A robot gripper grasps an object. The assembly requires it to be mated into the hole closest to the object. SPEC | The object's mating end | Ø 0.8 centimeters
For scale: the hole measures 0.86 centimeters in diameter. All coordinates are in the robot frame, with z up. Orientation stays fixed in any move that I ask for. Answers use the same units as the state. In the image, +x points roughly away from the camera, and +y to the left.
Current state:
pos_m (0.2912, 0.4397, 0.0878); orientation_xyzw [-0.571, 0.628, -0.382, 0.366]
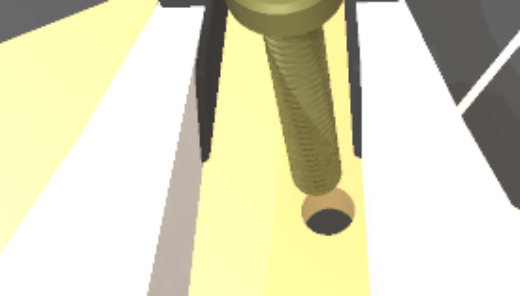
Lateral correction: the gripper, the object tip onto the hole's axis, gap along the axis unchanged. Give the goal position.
(0.2896, 0.4385, 0.0878)
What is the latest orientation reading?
[-0.571, 0.628, -0.382, 0.366]
